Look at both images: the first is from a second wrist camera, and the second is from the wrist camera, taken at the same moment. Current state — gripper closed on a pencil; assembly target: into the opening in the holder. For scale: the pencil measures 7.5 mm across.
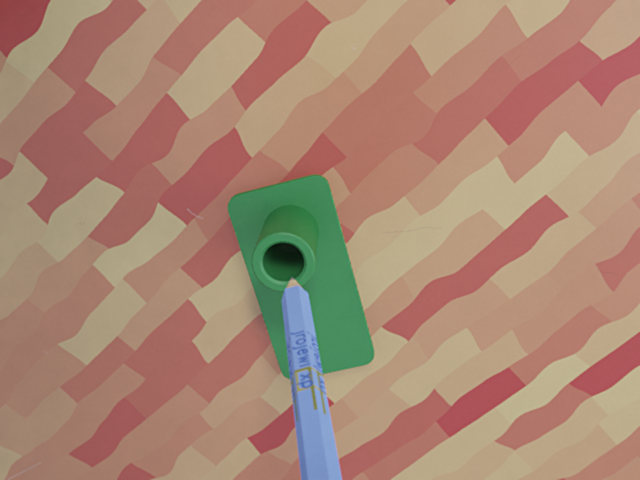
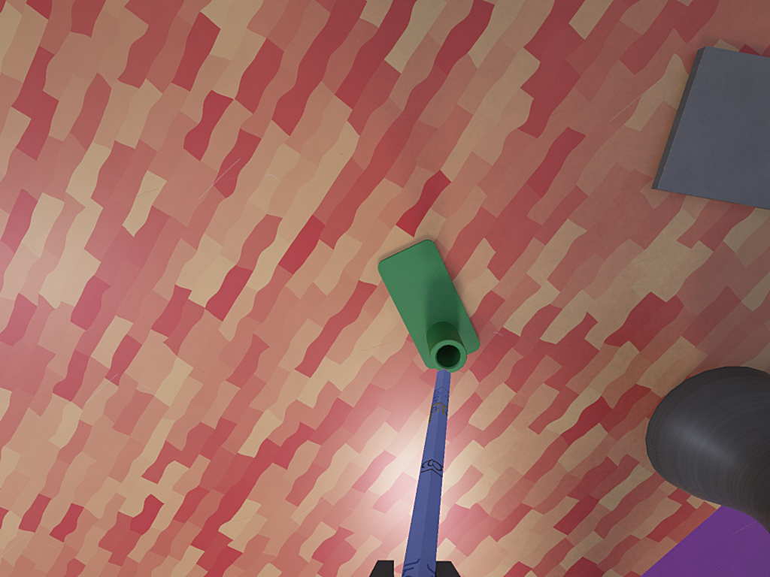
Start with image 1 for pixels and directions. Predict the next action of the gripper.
Swing the pencil's rear end 10 deg left and 5 deg to the near side, pivoting on its leading end. Shift the pencil 3.6 mm left. Then slide it straight in.
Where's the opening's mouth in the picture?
(283, 263)
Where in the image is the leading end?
(292, 278)
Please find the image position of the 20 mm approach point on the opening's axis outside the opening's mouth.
(276, 290)
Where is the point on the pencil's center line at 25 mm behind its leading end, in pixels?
(299, 327)
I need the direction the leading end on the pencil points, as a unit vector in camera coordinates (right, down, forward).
[-0.11, -0.44, 0.89]
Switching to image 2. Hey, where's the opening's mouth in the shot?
(448, 356)
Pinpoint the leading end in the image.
(444, 368)
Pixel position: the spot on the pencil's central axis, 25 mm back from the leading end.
(442, 389)
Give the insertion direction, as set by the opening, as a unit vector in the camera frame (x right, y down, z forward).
[0.03, -0.24, 0.97]
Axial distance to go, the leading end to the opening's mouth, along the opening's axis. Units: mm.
12.3 mm
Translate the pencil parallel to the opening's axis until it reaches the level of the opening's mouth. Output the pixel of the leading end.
(441, 358)
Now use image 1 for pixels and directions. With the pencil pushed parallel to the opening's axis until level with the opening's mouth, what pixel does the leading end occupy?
(295, 262)
